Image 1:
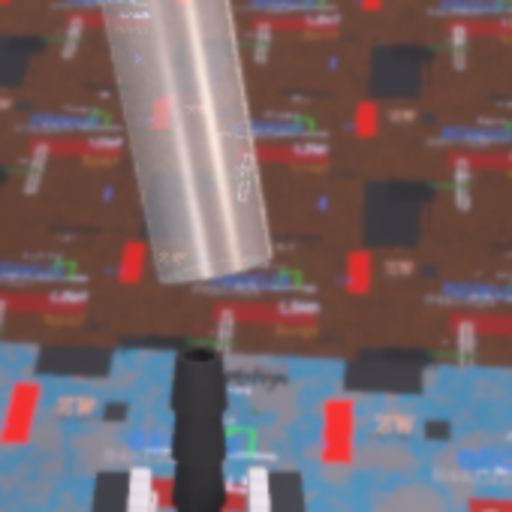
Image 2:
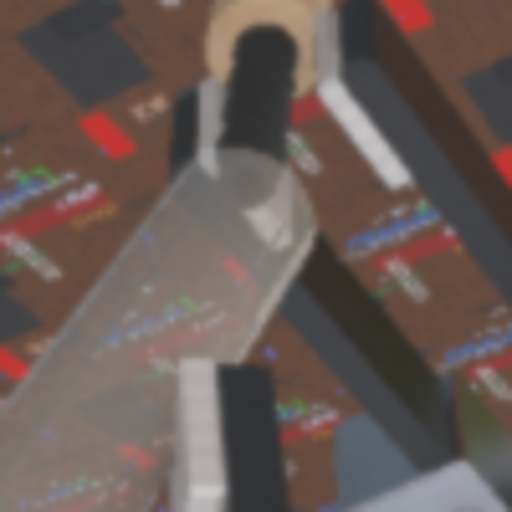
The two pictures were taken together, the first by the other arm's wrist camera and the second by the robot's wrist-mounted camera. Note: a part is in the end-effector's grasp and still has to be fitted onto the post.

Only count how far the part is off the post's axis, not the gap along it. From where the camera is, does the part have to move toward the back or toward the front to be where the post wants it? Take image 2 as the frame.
back
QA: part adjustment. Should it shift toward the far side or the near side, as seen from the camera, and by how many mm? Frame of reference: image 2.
Far side, 2.6 mm
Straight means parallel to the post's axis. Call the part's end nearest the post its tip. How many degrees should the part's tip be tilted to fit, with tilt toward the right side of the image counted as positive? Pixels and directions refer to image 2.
-15°
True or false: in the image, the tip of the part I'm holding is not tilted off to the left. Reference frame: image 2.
True
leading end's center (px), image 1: (215, 269)
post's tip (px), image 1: (199, 355)
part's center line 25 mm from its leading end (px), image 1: (168, 20)
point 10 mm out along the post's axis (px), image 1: (199, 268)
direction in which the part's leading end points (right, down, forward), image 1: [0.19, 0.91, 0.36]
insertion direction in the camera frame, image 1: [-0.01, 0.85, 0.52]
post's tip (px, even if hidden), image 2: (247, 183)
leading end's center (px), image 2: (244, 213)
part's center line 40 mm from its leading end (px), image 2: (53, 490)
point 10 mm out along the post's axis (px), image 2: (239, 243)
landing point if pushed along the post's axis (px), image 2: (252, 158)
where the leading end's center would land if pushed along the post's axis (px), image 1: (214, 348)
